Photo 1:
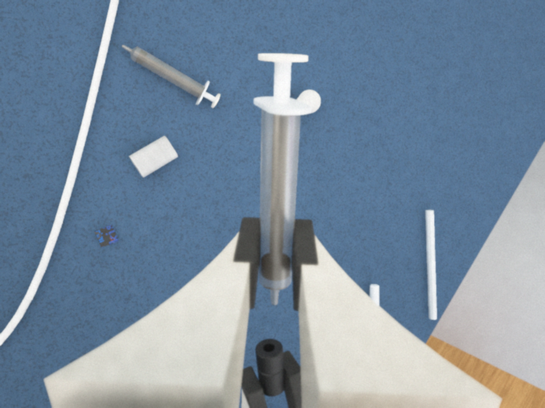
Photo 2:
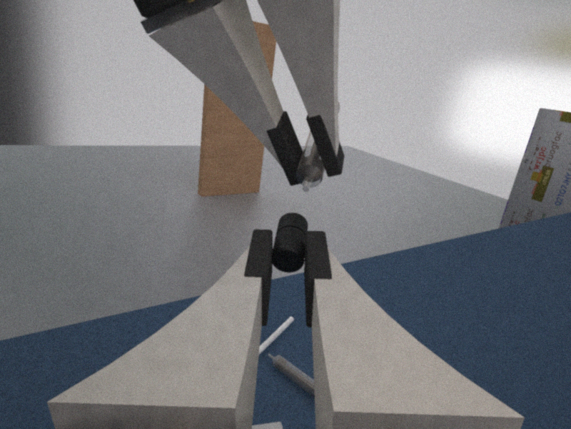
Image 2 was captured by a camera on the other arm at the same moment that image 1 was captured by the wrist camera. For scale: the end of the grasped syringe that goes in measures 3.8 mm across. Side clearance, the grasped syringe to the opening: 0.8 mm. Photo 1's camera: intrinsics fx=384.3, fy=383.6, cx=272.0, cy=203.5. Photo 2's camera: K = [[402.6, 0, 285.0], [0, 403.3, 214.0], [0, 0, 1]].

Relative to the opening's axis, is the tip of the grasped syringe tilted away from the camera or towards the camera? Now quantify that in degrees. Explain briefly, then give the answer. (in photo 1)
Tip at (274, 302)
50 mm back along its center line: (278, 194)
If it were straight, that would be at (265, 193)
The difference has a component of 1.7 px towards the camera
At about 0.96 px/mm, that's 1.7 / 0.96 = 1.8 mm
Its rear end leans asin(1.8 / 50) = 2° that way, so its tip points away from the camera
So: 2 deg away
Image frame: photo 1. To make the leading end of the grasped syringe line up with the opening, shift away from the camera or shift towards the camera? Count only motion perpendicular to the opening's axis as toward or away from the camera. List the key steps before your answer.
Photo 1: tip at (274, 302), opening at (268, 347)
Photo 2: tip at (305, 189), opening at (293, 224)
Let g be the gap along the axis, d the offset away from photo 1's camera, and s the offset to the right in photo 1
s ≈ 4.0 mm
In photo 1 it looks 17.7 mm out along the axis: 0.73 g + 0.68 d - 0.01 s = 17.7
In photo 2 it looks 17.2 mm out along the axis: 0.59 g - 0.74 d + 0.32 s = 17.2
Solving: g = 25.4 mm, d = -1.2 mm
So: away
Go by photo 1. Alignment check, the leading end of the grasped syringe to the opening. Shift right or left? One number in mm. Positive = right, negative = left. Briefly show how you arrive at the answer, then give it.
Tip at (274, 302), opening at (268, 347)
Gap along the axis ≈ 25.4 mm
Pushed straight in, it lands at (277, 349)
Its miss has a component of 8.9 px right
Scale that way ≈ 2.21 px/mm
Offset = 8.9 / 2.21 = 4.0 mm
So: -4.0
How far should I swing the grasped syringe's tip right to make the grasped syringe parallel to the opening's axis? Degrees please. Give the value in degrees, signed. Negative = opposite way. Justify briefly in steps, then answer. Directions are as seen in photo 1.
Tip at (274, 302)
50 mm back along its center line: (278, 194)
If it were straight, that would be at (265, 193)
The difference has a component of 12.5 px right
At about 2.67 px/mm, that's 12.5 / 2.67 = 4.7 mm
Its rear end leans asin(4.7 / 50) = 5° that way, so its tip points left
So: +5
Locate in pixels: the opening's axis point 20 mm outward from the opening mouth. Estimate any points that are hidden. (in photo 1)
(265, 311)
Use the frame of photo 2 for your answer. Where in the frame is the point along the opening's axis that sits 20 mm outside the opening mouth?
(297, 199)
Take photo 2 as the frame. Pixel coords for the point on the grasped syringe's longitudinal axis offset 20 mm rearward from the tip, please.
(311, 167)
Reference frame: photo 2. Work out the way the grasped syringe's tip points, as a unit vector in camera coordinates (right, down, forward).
[-0.19, 0.60, -0.78]
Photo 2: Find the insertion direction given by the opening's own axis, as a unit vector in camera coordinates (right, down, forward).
[-0.11, 0.56, -0.82]
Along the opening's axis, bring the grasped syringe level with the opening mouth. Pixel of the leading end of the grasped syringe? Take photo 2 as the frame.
(301, 220)
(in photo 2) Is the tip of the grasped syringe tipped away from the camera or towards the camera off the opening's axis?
away
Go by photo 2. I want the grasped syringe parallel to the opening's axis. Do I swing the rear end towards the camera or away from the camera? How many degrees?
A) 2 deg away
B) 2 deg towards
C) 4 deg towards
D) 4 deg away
D
